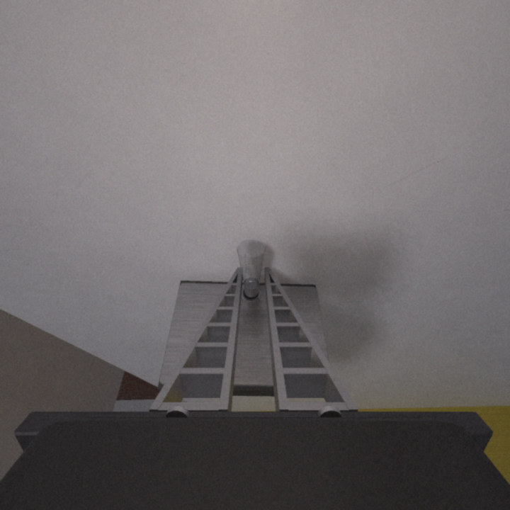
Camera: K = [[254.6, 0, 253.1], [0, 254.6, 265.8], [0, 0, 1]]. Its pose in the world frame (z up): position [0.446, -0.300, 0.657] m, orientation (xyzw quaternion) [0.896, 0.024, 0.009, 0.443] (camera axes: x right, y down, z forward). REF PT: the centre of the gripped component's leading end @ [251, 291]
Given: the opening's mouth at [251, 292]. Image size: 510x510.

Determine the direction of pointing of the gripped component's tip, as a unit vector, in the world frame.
[0.05, -0.98, 0.17]
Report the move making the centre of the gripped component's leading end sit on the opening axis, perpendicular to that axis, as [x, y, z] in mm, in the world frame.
[-0.2, 0.0, -1.4]
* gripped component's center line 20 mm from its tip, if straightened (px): [253, 273]
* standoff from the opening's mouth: 3 mm
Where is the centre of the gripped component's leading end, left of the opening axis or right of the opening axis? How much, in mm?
0 mm
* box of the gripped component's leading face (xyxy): [244, 287, 258, 297]
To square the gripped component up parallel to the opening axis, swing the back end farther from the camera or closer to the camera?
closer
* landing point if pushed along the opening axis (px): [251, 294]
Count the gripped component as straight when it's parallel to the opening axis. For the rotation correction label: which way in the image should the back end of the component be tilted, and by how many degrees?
Right, 3°
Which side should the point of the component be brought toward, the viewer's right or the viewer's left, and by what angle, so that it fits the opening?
The viewer's left, 3°
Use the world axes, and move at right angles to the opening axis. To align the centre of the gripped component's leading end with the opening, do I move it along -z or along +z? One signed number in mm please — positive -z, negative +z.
1
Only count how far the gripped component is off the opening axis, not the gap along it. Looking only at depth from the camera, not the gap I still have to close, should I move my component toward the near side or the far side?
Toward the far side.
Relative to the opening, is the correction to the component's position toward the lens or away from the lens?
Away from the lens
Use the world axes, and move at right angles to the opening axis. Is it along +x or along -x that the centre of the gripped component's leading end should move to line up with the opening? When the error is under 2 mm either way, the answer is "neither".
neither
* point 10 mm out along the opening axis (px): [251, 283]
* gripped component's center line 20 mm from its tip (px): [251, 268]
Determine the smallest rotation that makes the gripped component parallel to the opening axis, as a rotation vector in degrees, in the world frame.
[10, 0, -3]
